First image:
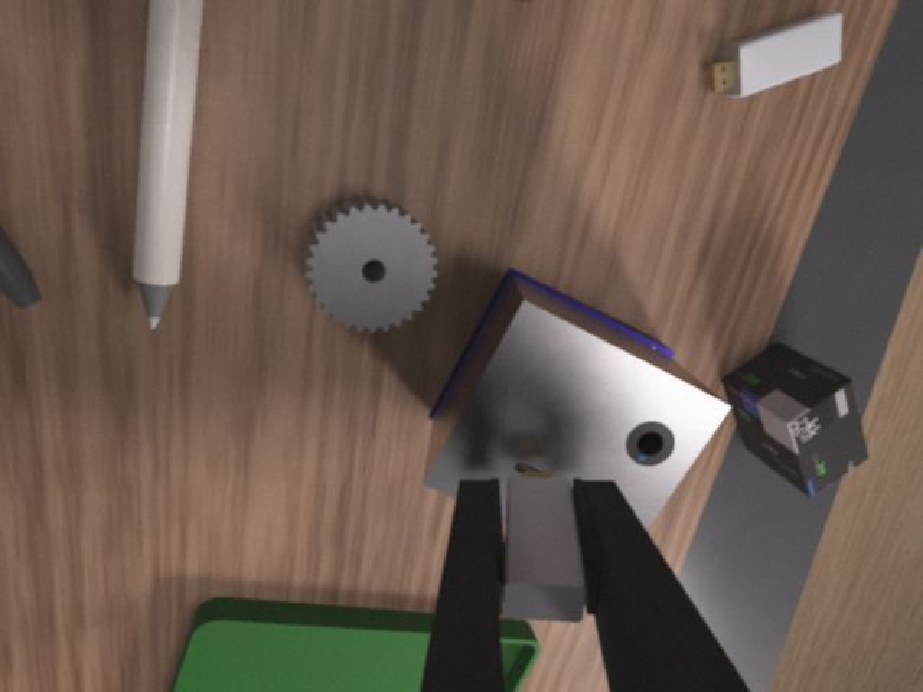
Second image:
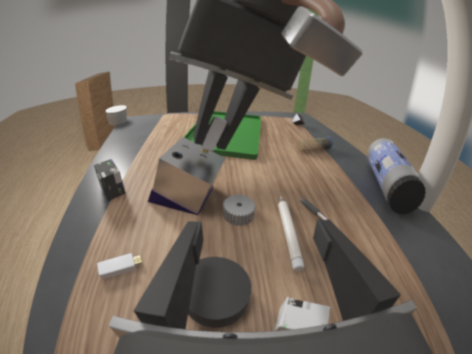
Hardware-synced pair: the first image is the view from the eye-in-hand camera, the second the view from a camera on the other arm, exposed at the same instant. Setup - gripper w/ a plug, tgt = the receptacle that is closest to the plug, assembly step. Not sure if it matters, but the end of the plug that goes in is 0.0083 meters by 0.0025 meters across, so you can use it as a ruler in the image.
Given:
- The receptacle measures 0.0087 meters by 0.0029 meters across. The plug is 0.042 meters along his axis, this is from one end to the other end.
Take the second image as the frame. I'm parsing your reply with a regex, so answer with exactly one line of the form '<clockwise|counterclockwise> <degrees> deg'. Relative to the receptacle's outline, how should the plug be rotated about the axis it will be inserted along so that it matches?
clockwise 28 deg
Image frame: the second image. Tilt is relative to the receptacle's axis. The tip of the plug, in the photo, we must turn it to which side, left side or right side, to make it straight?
right
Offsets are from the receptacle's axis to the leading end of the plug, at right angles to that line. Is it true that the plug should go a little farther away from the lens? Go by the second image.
Yes
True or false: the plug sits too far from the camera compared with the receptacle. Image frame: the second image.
False
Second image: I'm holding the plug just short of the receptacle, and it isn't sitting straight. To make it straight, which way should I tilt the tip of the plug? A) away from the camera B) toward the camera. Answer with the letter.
A
